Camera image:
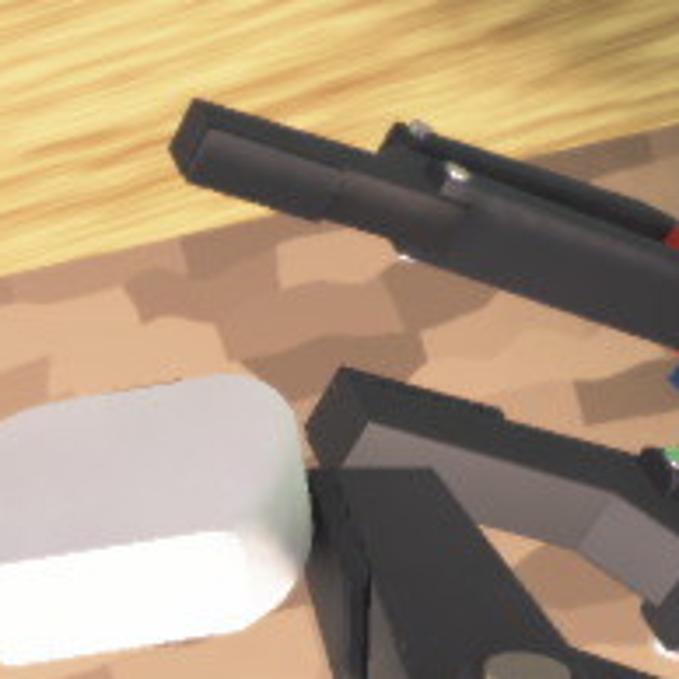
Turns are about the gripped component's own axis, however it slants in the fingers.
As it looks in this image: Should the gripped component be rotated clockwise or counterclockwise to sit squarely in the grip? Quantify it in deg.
11° clockwise

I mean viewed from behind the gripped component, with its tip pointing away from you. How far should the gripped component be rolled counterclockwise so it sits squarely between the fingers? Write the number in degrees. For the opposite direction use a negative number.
-11

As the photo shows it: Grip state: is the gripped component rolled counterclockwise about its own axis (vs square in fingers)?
yes
